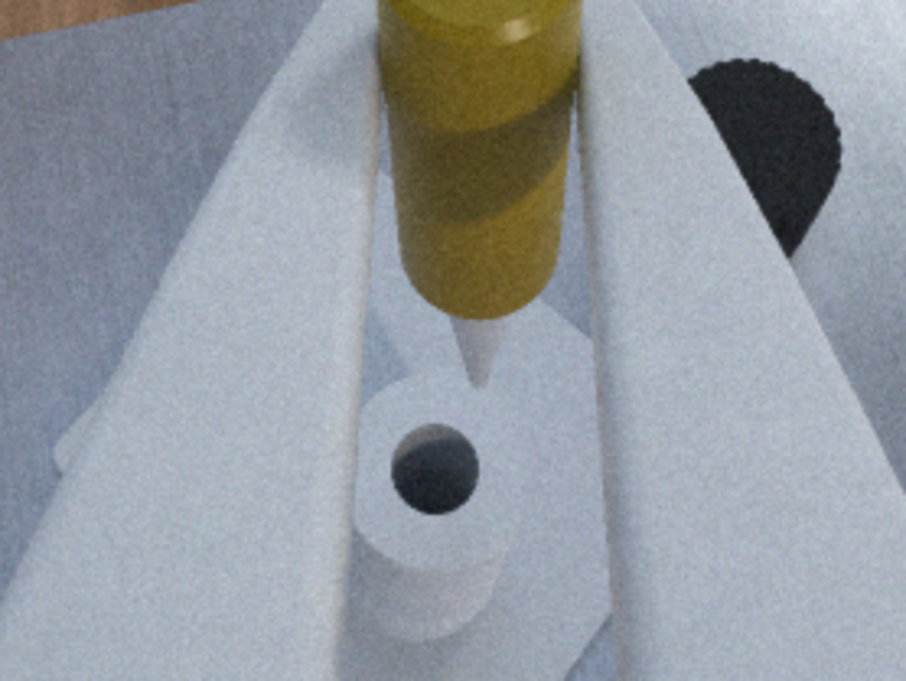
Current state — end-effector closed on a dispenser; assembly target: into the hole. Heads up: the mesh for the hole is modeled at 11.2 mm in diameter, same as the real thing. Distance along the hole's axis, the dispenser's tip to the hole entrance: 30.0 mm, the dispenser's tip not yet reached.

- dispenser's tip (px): (479, 381)
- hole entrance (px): (435, 468)
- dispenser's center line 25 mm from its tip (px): (479, 303)
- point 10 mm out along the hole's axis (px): (439, 445)
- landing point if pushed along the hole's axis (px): (460, 456)

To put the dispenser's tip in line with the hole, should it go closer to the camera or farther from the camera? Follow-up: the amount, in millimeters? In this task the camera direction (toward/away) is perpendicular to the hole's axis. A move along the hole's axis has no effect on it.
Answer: 2.3 mm closer

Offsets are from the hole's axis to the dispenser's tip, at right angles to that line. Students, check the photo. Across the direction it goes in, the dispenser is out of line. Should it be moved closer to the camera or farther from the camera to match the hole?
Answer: Closer

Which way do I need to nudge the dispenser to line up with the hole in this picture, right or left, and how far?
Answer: Left, 2.9 mm

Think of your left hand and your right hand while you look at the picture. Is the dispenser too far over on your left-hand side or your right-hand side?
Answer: It's too far over on the right-hand side.

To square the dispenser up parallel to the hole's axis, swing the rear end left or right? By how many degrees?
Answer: 4.4 deg right

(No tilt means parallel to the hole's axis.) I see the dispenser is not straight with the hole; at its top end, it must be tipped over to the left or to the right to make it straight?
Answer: It must be tipped to the right.
